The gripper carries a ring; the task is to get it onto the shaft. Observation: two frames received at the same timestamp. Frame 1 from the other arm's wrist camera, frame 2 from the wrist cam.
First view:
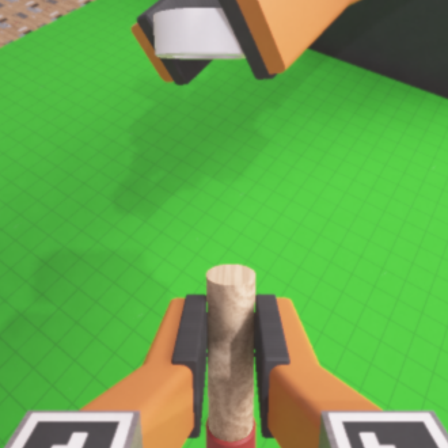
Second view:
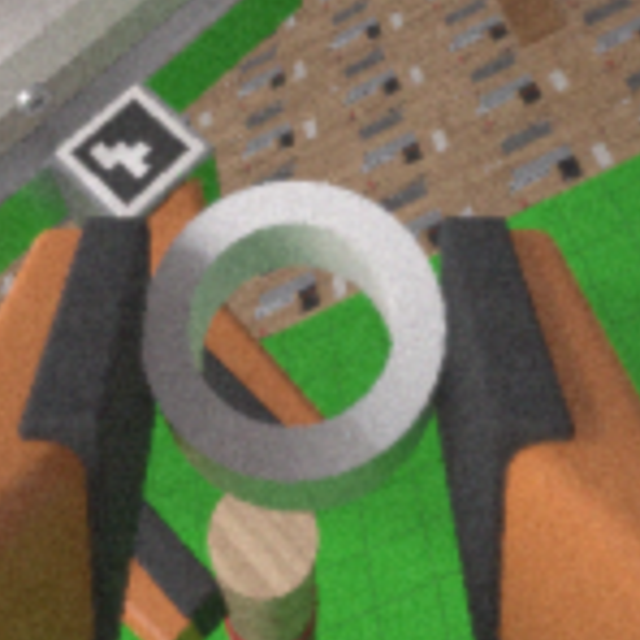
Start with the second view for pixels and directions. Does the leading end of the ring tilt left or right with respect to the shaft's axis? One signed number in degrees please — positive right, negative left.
+3
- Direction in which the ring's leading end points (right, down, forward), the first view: [0.00, 0.96, 0.28]
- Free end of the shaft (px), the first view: (230, 274)
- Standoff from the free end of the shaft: 51.8 mm
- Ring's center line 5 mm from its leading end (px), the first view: (207, 32)
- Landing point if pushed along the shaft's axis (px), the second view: (297, 503)

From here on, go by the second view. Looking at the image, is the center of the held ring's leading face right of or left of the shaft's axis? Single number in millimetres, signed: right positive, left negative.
+3.9

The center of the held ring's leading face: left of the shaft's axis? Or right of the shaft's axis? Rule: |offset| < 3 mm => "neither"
Right
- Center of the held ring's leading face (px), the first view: (207, 56)

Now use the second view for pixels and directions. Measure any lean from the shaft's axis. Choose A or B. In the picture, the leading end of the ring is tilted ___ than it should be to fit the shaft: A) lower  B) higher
A

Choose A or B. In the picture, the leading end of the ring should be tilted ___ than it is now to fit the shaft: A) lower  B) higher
B

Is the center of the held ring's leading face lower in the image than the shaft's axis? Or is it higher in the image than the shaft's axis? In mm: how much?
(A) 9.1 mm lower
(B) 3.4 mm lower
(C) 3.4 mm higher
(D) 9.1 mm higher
C

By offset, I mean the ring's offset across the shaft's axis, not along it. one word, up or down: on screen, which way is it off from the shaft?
up
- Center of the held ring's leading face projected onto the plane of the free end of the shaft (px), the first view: (210, 273)
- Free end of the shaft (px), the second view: (262, 536)
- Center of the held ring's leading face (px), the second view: (297, 359)
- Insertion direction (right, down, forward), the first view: [0.00, 0.98, 0.21]
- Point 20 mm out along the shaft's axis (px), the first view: (230, 196)
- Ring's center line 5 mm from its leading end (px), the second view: (294, 335)
